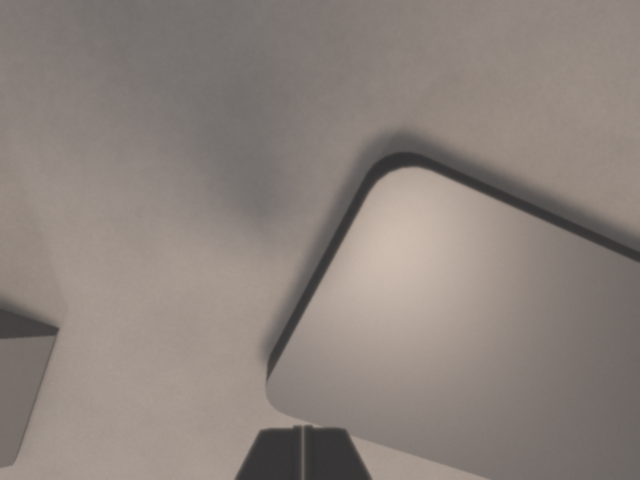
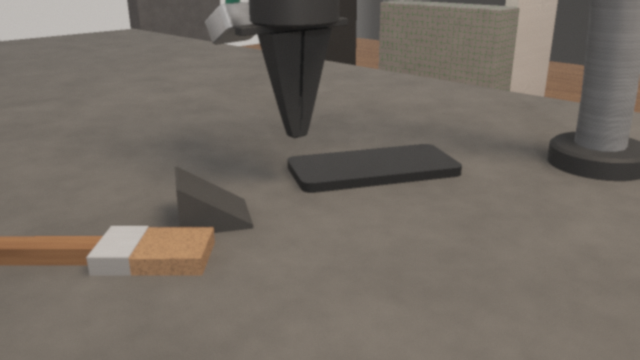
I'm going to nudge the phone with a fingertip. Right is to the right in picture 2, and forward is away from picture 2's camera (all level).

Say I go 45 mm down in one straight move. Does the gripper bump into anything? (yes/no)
yes
